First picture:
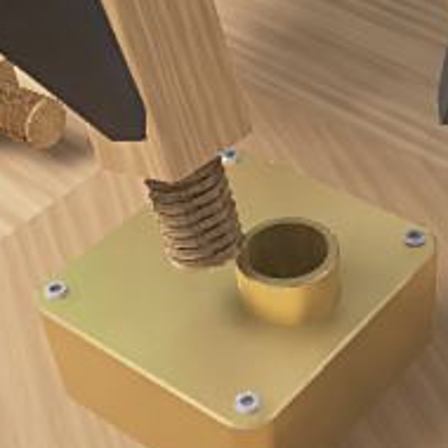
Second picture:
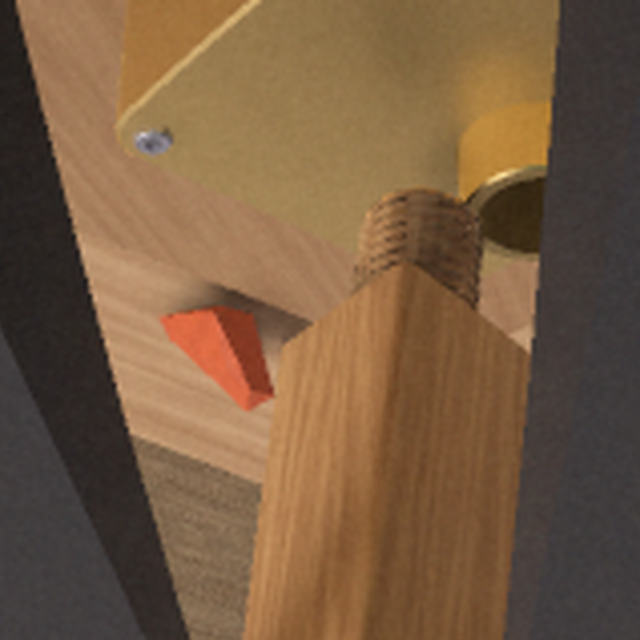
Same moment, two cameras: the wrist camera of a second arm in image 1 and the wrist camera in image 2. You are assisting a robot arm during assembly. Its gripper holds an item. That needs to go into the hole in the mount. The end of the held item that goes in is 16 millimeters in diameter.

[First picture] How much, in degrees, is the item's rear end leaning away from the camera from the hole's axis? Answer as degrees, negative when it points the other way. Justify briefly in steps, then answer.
If it were straight, the item would be seen about 49° from end-on
It's seen about 62° from end-on
Its rear end leans 62 - 49 = 13° farther from the camera, so its tip points closer to the camera
Final answer: +13

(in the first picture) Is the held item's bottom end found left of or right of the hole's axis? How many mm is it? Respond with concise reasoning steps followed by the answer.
Tip at [208, 252], hole at [286, 249]
Gap along the axis ≈ 1.9 mm
Pushed straight in, it lands at [209, 259]
Its miss has a component of 77.6 px left
Scale that way ≈ 4.94 px/mm
Offset = 77.6 / 4.94 = 15.7 mm
Final answer: Left, 15.7 mm
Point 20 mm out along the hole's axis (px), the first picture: [278, 172]
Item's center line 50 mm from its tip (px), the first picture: [135, 15]
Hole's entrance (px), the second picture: [544, 216]
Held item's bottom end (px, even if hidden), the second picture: [423, 230]
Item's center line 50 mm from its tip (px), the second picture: [388, 531]
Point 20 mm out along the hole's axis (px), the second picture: [559, 341]
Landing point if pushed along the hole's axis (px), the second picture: [422, 219]
